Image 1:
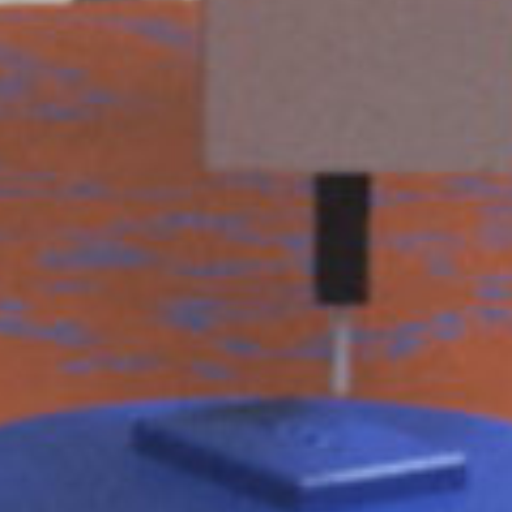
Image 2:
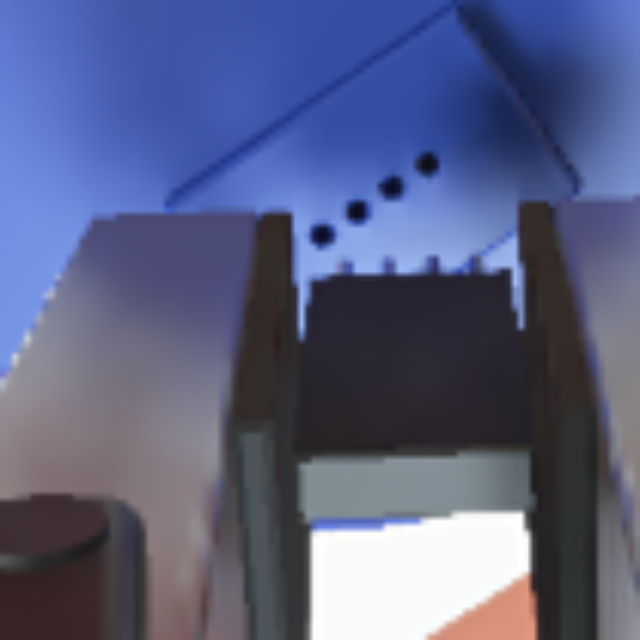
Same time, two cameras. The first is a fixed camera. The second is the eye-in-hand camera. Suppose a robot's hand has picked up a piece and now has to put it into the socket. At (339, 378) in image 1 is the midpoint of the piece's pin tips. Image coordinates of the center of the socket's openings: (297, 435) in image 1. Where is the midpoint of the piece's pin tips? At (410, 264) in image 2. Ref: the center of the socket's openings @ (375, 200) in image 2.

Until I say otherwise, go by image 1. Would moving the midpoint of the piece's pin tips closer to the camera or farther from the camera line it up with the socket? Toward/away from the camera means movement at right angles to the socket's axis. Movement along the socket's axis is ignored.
closer

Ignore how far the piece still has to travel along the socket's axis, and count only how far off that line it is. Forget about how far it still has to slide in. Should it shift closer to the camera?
Yes

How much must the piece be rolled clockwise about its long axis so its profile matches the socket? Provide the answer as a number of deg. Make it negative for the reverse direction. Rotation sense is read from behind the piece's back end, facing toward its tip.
-33

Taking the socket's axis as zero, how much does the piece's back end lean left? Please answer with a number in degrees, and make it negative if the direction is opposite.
0
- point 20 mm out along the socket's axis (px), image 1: (298, 137)
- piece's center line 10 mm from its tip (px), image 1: (341, 230)
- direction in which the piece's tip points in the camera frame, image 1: [-0.02, 0.96, 0.29]
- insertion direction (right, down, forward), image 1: [-0.01, 0.96, 0.29]
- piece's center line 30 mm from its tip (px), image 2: (416, 482)
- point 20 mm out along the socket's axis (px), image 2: (375, 320)
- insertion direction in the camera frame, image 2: [-0.09, -0.40, 0.91]
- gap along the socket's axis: 3 mm
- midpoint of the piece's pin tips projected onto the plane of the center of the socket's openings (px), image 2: (409, 245)
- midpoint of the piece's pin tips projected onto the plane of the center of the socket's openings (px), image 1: (339, 429)

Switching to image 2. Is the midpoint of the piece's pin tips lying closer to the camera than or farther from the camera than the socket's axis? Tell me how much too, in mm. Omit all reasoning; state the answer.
farther, 3 mm

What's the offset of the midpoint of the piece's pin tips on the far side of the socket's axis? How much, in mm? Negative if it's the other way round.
3
